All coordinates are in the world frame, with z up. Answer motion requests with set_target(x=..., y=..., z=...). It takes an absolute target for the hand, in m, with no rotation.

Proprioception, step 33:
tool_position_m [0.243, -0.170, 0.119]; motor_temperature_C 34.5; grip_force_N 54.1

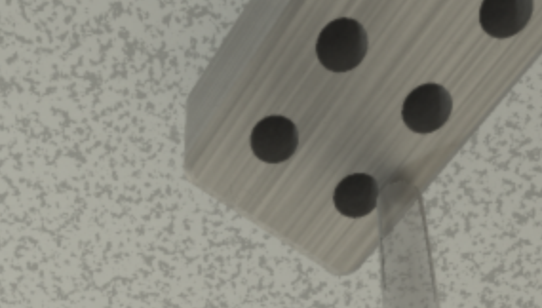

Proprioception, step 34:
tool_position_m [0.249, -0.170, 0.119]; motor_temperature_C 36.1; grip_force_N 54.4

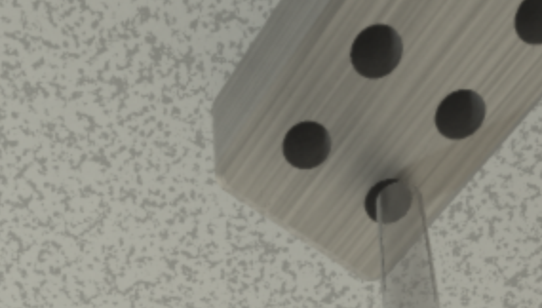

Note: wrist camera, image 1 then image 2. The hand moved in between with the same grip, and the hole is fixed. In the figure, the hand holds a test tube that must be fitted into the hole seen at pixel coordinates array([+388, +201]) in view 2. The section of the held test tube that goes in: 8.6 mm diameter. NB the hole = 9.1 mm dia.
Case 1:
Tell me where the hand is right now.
[0.249, -0.170, 0.119]

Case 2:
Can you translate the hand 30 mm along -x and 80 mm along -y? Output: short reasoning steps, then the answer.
Now at [0.249, -0.170, 0.119]
Move by [-0.030, -0.080, 0.000]
x: 0.249 - 0.030 = 0.219
y: -0.170 - 0.080 = -0.250
z: 0.119 + 0.000 = 0.119
So: set_target(x=0.219, y=-0.250, z=0.119)
